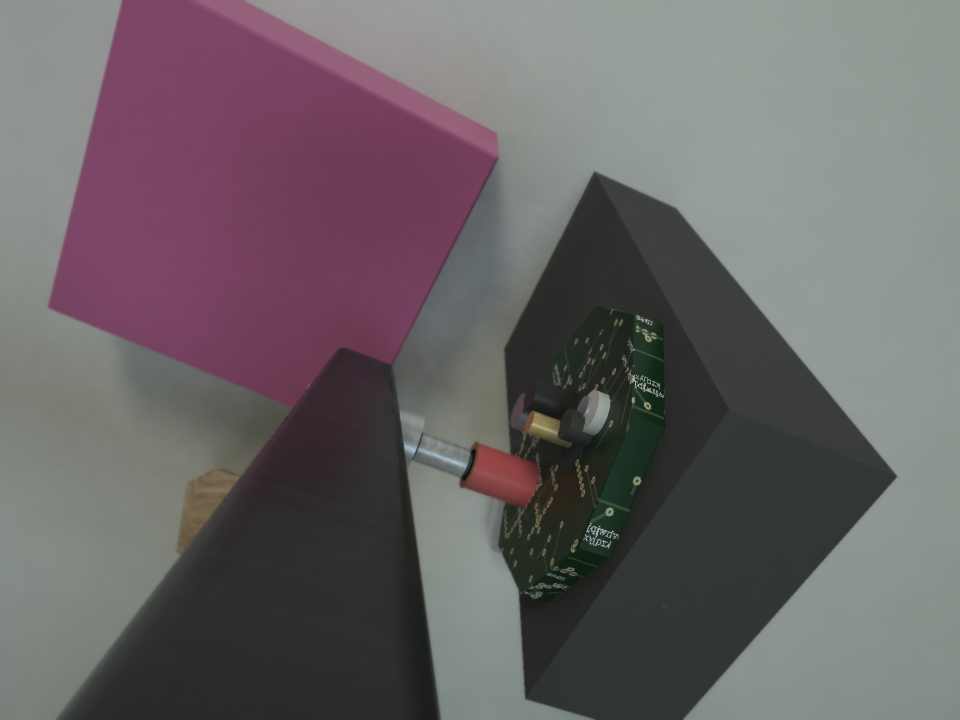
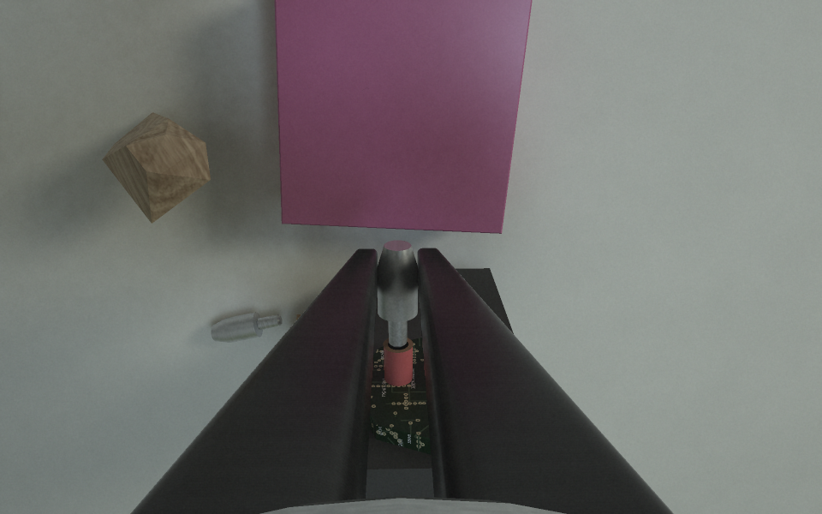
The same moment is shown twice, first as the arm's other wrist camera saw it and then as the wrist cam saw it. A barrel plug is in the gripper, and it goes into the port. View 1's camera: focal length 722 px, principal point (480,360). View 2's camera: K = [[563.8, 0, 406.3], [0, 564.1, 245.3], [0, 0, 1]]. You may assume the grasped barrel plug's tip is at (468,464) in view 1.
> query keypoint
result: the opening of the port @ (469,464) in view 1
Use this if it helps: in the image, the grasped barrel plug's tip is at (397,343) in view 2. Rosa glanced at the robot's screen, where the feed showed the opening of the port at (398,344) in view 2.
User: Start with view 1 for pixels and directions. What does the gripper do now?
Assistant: It's lined up and straight, so slide it straight in.
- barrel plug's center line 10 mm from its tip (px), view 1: (417,446)
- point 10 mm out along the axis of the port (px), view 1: (418,446)
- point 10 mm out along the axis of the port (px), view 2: (397,315)
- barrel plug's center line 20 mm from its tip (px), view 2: (397,284)
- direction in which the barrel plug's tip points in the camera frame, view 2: [0.00, 0.92, 0.39]
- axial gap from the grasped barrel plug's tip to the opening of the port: 0.02 cm
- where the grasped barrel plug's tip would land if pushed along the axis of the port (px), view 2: (397,344)
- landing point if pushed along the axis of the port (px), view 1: (469,465)
